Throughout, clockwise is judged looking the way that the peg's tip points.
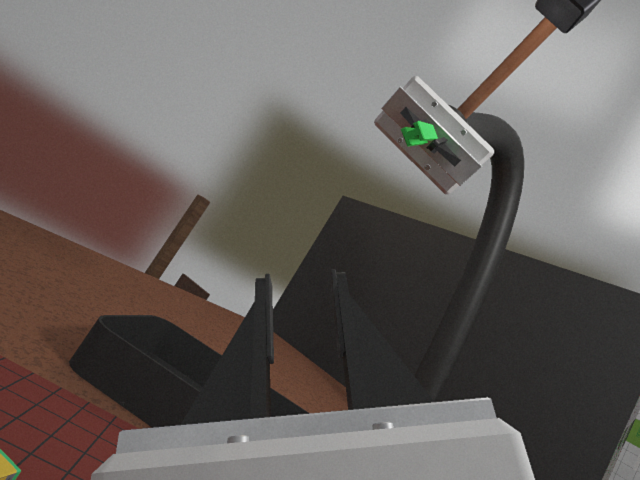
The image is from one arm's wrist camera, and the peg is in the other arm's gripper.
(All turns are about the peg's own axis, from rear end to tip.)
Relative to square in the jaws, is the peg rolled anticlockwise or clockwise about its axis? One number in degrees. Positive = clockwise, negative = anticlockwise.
-23
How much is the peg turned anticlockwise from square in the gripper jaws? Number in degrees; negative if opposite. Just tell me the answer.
23
